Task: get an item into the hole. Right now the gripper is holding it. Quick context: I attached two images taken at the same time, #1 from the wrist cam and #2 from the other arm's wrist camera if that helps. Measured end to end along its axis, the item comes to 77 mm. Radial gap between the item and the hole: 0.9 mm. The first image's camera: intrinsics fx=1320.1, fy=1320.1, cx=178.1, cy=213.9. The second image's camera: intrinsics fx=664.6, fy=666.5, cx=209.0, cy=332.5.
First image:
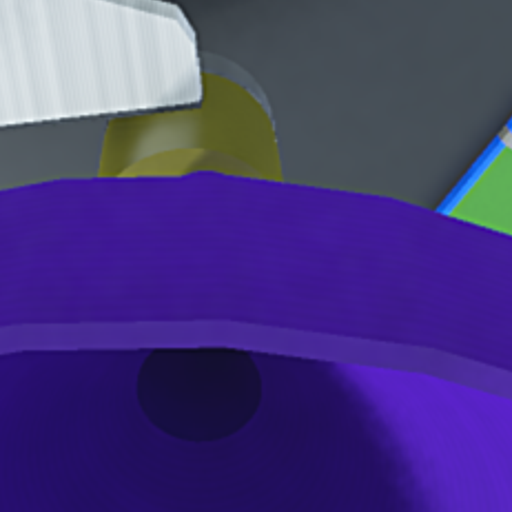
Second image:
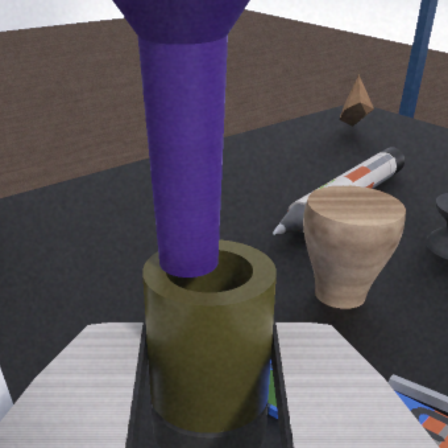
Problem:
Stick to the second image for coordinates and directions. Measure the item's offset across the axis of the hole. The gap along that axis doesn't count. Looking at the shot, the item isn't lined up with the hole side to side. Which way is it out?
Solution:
Left
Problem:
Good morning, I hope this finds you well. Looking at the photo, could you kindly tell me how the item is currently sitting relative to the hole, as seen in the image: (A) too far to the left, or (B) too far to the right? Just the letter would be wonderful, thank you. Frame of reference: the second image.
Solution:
A
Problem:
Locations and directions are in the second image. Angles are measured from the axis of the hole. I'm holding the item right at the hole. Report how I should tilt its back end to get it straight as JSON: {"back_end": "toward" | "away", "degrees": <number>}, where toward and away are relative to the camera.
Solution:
{"back_end": "away", "degrees": 2}
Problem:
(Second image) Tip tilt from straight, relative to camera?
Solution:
2° away from the camera.
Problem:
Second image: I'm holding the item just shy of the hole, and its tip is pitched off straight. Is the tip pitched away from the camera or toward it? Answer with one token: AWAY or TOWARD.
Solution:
AWAY
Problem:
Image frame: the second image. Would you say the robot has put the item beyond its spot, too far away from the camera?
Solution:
Yes
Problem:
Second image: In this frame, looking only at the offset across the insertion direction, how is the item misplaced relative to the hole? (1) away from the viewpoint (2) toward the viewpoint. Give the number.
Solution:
1
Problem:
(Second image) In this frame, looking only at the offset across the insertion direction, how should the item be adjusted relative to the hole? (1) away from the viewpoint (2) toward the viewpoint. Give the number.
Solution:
2
